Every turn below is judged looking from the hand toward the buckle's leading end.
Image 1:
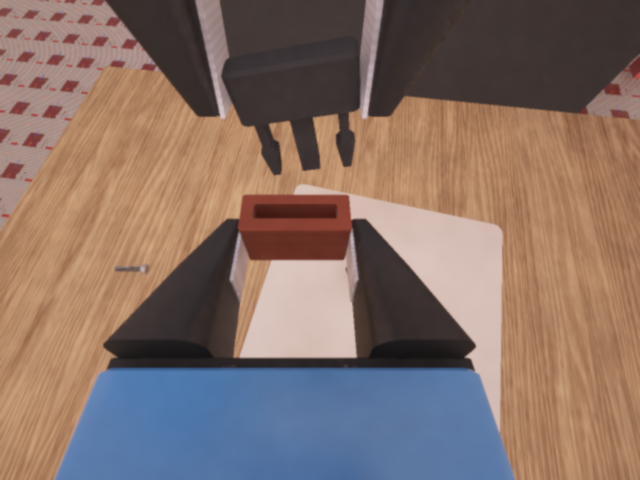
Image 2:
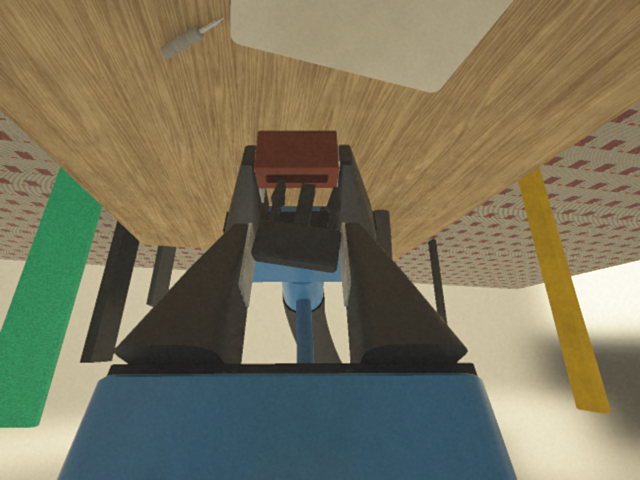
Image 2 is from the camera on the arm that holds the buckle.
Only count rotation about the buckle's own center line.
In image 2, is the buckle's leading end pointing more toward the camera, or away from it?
Away
